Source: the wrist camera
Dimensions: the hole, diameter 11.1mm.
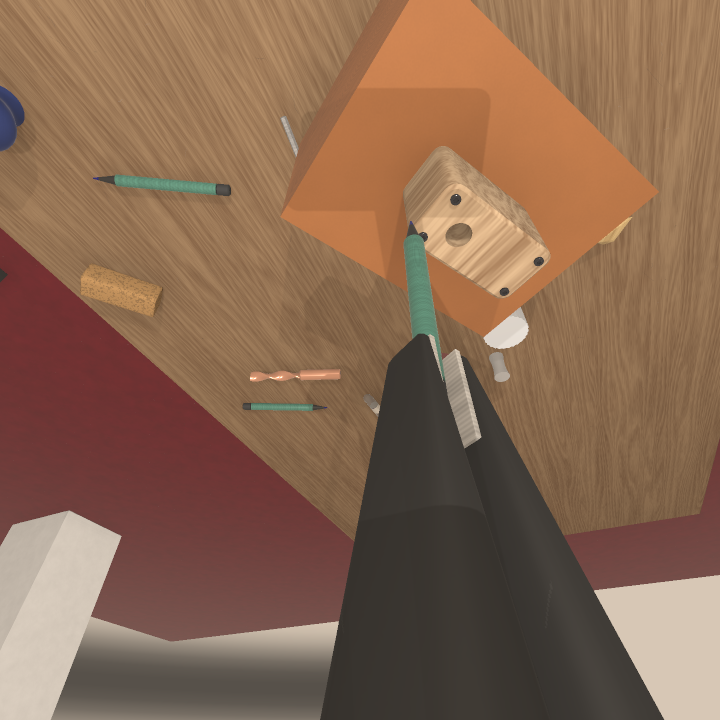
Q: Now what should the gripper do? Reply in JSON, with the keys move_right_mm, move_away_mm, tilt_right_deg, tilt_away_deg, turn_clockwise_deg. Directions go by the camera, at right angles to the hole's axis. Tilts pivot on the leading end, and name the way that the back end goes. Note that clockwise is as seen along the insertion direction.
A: {"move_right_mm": 17.3, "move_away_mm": 13.4, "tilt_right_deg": 1, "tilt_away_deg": -1, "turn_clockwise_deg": 0}
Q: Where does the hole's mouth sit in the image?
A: (458, 235)
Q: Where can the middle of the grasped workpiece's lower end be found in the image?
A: (410, 221)
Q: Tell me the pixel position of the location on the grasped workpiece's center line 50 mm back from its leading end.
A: (420, 300)
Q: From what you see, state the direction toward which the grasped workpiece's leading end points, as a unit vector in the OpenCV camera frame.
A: [0.02, -0.73, 0.68]
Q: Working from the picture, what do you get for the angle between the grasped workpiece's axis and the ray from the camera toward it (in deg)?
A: 30 deg
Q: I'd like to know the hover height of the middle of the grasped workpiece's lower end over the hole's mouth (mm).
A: 1.6 mm
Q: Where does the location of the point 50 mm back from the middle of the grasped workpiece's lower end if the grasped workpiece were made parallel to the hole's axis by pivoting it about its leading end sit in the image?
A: (423, 297)
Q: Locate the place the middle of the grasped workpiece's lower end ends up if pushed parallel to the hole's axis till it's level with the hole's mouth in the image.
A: (410, 219)
